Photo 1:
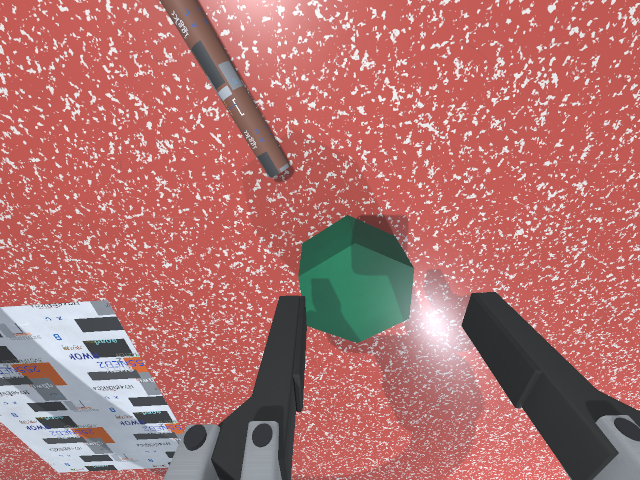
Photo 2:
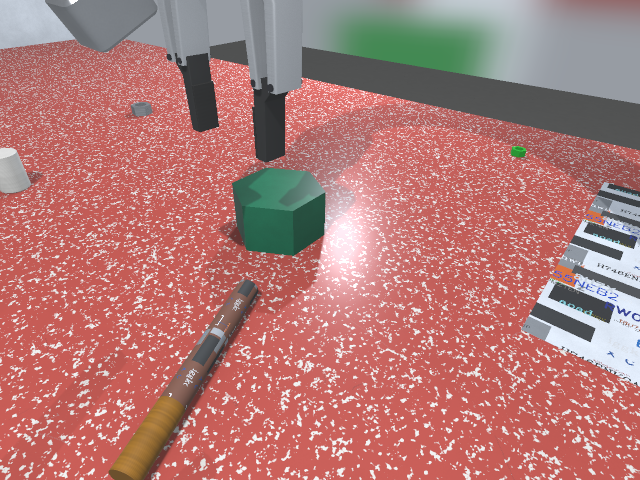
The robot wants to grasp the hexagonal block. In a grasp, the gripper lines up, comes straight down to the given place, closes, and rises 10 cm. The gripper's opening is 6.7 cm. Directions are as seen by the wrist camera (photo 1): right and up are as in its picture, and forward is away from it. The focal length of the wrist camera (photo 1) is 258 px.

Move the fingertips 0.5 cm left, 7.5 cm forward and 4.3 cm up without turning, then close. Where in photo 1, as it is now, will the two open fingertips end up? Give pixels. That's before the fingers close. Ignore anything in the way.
[304, 222] and [399, 221]

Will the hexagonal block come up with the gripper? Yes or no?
No
